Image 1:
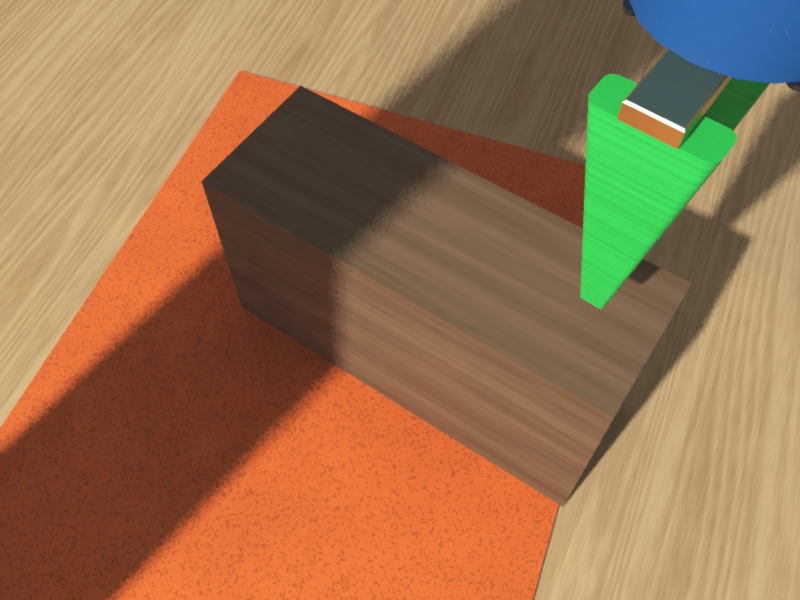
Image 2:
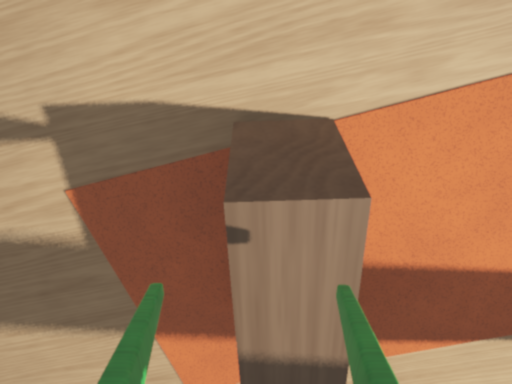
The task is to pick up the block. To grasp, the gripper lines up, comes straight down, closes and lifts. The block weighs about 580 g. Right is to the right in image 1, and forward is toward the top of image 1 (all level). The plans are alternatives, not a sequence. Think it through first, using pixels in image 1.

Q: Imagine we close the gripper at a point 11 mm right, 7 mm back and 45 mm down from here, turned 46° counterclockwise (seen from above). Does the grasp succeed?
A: Open fingertips: [623, 242] and [678, 396]
Their height above the table: 78 mm
Way in: clear.
The fingers overlap it by 15 mm from their tips.
They meet a corner or a slope.
That's too steep for friction to hold.
Answer: No.

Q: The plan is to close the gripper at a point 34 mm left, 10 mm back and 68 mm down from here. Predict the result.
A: Open fingertips: [469, 416] and [560, 296]
Their height above the table: 54 mm
Way in: a finger hits the block at [590, 239].
Answer: A finger hits the block on the way in.
